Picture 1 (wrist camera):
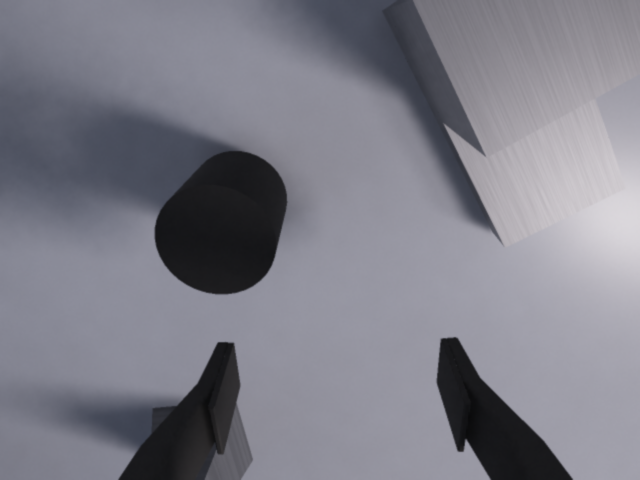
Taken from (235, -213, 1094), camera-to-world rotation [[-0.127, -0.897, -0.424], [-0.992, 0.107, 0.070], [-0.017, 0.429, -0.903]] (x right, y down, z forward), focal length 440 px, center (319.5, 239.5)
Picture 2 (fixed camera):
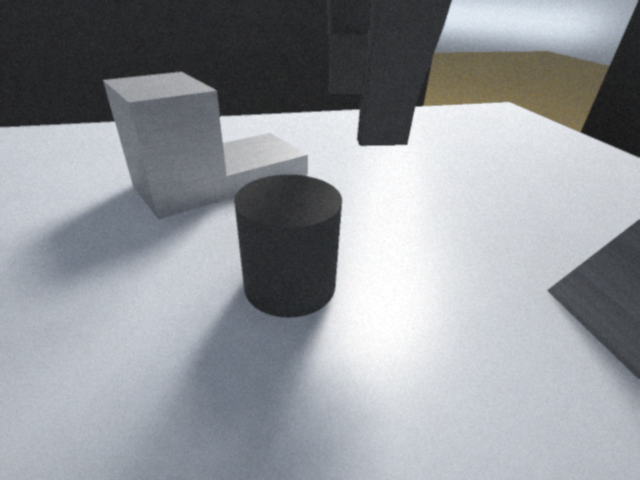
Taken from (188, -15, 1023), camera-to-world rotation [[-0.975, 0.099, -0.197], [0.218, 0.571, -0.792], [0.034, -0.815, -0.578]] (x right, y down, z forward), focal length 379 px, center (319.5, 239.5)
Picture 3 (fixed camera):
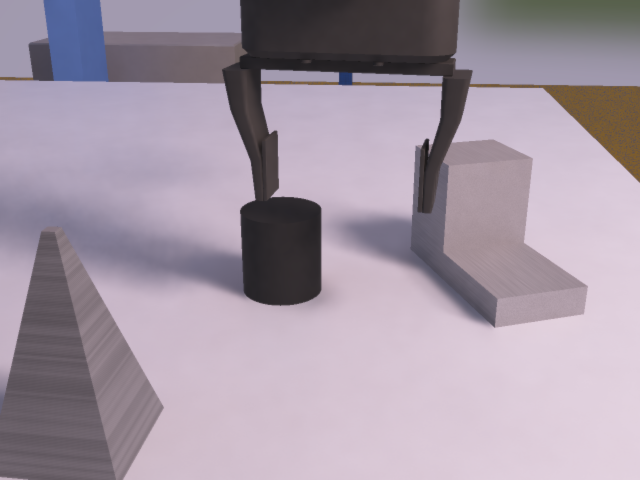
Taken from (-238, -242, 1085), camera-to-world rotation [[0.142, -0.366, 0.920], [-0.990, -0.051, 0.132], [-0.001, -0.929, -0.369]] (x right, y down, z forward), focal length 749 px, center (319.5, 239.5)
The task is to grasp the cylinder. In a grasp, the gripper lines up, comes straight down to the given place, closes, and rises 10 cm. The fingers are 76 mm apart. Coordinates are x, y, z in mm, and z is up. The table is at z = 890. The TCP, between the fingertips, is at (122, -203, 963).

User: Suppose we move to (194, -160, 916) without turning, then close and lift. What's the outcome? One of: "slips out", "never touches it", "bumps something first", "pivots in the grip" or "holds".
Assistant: slips out

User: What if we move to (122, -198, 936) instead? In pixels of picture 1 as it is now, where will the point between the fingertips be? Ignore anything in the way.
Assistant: (323, 321)

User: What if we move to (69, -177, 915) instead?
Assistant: (297, 382)

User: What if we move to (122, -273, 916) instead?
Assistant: (485, 279)
